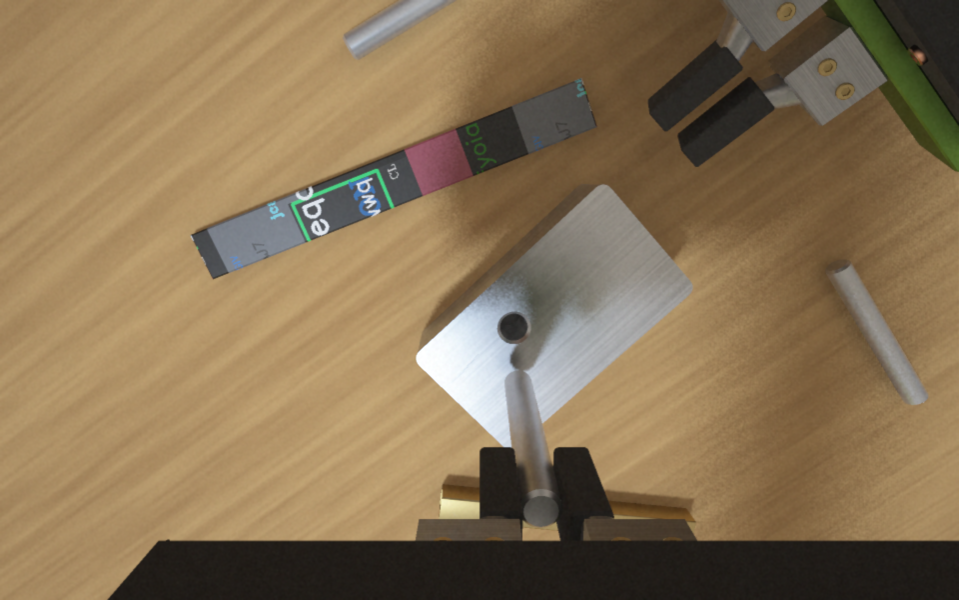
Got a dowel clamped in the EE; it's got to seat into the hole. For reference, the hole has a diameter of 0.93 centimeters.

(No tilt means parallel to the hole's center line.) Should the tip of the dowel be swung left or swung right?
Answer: It should be swung left.
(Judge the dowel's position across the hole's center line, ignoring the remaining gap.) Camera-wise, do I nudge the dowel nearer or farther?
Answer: nearer
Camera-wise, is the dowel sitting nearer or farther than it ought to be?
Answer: farther
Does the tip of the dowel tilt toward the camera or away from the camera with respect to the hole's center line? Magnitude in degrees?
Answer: 0 degrees
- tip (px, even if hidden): (517, 382)
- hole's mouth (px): (514, 327)
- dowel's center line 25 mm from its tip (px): (524, 417)
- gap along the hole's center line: 9.3 mm
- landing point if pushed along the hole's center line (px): (514, 372)
